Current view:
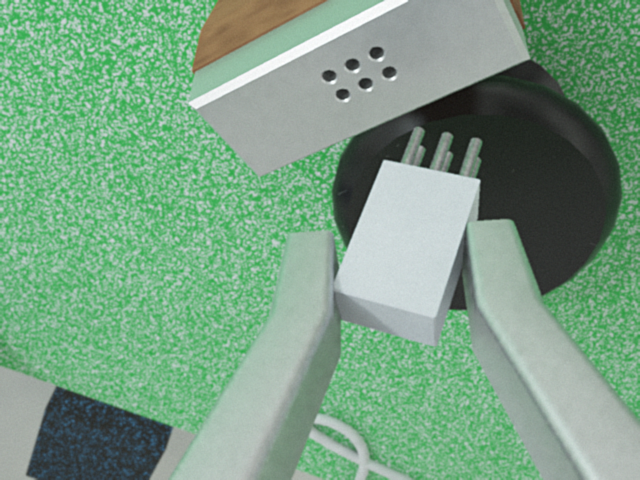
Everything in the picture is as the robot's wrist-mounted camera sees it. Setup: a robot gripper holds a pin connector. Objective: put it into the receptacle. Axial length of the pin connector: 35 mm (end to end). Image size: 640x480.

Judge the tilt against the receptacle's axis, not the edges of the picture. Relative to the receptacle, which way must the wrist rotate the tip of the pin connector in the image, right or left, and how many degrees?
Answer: Left, 21 degrees
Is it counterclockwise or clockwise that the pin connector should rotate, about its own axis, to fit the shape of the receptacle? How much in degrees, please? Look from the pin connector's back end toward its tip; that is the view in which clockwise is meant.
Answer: 25° counterclockwise
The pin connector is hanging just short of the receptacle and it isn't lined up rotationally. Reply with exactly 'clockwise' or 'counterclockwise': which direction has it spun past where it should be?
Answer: clockwise
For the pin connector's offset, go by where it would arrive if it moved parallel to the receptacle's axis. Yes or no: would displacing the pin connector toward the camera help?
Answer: Yes
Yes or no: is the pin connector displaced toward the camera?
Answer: No
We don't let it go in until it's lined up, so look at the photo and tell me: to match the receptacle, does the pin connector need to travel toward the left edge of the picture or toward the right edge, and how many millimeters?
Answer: Toward the left edge, 15.0 mm
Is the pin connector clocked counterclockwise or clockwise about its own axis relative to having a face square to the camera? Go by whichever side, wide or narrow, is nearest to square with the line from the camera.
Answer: Counterclockwise
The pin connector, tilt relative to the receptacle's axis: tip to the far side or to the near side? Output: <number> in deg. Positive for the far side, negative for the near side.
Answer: -8
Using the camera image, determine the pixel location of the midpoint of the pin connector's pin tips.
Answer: x=447, y=145
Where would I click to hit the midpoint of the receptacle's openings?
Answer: x=359, y=75
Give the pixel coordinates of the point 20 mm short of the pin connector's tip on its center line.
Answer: x=414, y=238
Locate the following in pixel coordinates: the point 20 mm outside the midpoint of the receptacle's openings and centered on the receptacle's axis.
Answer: x=360, y=148
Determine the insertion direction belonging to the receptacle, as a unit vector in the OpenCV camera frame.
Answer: [0.02, -0.77, 0.64]
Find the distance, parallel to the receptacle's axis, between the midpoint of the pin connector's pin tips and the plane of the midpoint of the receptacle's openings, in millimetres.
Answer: 16.1 mm
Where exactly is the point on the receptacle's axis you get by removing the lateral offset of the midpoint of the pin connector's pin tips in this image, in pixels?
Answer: x=360, y=132
